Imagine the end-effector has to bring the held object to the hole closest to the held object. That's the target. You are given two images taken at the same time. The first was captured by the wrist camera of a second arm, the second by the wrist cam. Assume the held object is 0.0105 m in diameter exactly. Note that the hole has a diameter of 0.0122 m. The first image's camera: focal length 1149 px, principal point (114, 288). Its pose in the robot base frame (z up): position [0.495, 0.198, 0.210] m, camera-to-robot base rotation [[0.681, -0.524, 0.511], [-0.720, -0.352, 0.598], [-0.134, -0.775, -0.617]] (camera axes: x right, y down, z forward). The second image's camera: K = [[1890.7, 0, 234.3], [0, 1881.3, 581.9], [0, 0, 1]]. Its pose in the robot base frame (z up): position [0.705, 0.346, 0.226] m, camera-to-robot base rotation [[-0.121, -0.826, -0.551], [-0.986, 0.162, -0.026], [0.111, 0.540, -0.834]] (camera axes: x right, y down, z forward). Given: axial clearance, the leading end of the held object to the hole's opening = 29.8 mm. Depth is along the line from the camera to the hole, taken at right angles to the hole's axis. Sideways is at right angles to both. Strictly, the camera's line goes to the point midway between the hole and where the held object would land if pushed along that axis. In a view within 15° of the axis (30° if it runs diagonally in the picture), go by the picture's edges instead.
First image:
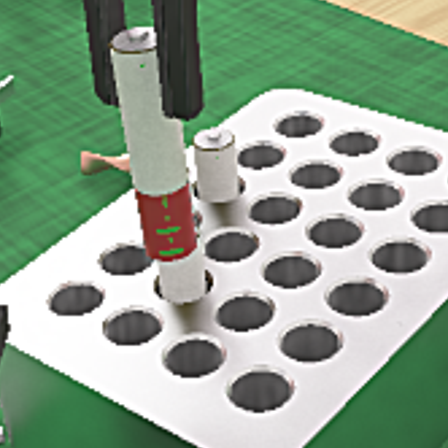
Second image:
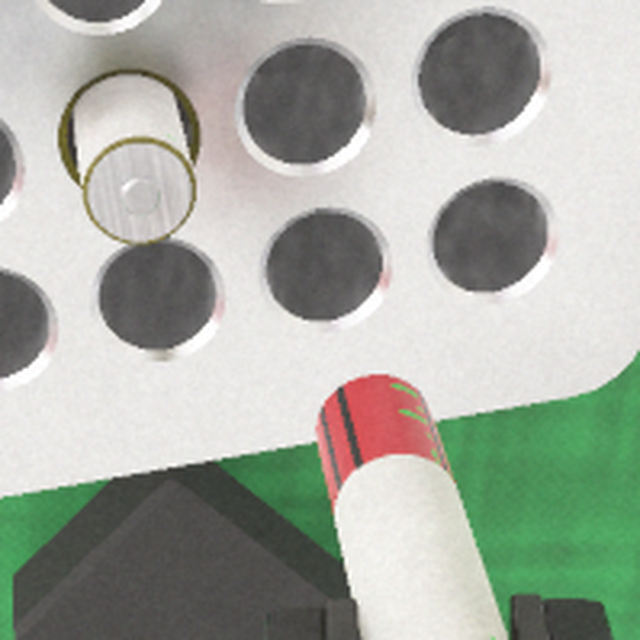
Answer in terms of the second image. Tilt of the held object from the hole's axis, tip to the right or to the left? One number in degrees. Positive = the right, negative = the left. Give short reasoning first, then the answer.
Tip at (373, 424)
30 mm back along its center line: (423, 604)
If it were straight, that would be at (440, 607)
The difference has a component of 14.4 px to the left
At about 13.06 px/mm, that's 14.4 / 13.06 = 1.1 mm
Its rear end leans asin(1.1 / 30) = 2° that way, so its tip points to the right
Answer: 2
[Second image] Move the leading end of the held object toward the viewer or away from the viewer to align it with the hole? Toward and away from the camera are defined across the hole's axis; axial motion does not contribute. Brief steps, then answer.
The second image: tip at (373, 424), hole at (325, 271)
The first image: tip at (171, 247), hole at (193, 355)
Let g be the gap along the axis, d the offset away from the second image's camera, and s the offset to the right in the second image
s ≈ -0.9 mm
In the second image it looks 14.4 mm out along the axis: 0.43 g + 0.9 d = 14.4
In the first image it looks 21.4 mm out along the axis: 0.74 g - 0.57 d - 0.35 s = 21.4
Solving: g = 29.8 mm, d = 1.7 mm
Answer: toward
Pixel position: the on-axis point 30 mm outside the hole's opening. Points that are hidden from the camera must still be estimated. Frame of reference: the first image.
(179, 241)
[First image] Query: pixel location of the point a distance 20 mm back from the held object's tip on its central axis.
(157, 158)
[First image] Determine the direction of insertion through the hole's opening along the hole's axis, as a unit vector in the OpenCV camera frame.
[0.13, 0.78, 0.62]
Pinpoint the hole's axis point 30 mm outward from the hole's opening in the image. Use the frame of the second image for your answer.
(376, 405)
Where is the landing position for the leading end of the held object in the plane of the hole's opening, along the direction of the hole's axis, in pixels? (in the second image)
(323, 290)
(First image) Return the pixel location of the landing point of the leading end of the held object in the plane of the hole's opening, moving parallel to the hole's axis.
(185, 359)
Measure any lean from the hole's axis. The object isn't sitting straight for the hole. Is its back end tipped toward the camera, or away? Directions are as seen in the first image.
Away
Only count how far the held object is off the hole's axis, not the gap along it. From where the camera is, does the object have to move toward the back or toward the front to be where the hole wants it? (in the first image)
back
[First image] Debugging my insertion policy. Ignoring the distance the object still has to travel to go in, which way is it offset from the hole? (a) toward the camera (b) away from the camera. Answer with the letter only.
a
